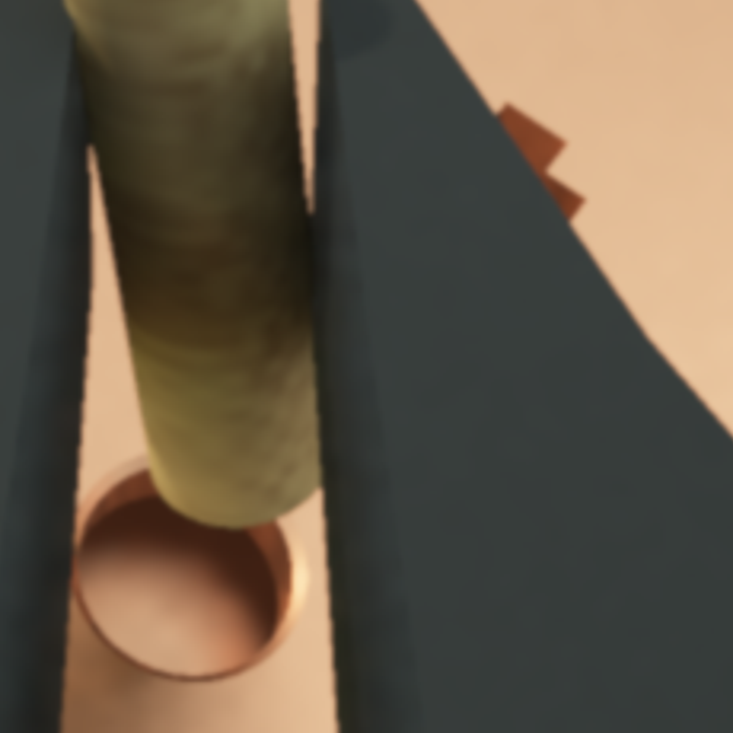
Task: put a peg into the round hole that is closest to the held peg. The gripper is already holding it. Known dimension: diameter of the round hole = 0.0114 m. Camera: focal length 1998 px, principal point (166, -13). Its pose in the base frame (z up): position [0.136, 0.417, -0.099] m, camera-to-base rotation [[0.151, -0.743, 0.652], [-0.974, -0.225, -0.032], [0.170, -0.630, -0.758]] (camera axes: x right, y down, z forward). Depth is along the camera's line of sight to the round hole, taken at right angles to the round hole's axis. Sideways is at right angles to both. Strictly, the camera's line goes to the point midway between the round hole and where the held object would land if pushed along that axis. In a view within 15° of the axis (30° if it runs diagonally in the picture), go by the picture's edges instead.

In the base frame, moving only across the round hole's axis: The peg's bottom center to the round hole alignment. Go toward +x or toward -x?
-x
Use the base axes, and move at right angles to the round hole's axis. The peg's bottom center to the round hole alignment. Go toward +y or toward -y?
+y
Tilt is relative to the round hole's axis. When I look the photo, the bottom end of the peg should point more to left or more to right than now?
left
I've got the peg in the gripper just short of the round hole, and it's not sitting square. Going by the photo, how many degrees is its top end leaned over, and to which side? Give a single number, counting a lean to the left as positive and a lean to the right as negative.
20°
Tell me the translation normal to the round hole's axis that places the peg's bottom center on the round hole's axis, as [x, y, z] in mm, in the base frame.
[-0.8, 0.8, 0.0]
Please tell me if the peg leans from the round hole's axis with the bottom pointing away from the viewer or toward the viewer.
Toward
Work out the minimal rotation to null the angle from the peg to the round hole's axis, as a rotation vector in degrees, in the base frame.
[18, -11, 0]
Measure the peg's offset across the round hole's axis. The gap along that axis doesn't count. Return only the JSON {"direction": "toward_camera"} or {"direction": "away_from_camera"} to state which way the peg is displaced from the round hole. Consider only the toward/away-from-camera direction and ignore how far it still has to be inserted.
{"direction": "away_from_camera"}
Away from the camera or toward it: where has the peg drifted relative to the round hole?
Away from it
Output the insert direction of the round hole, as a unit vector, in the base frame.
[0.00, 0.00, -1.00]
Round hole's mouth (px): (188, 561)
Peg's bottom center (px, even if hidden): (242, 464)
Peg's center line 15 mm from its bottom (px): (211, 240)
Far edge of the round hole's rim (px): (228, 470)
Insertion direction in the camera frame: [-0.17, 0.63, 0.76]
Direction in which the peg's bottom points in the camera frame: [0.11, 0.79, 0.60]
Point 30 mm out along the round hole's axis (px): (322, 251)
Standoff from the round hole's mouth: 9.8 mm
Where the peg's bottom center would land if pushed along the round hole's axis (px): (204, 550)
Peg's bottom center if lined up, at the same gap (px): (224, 476)
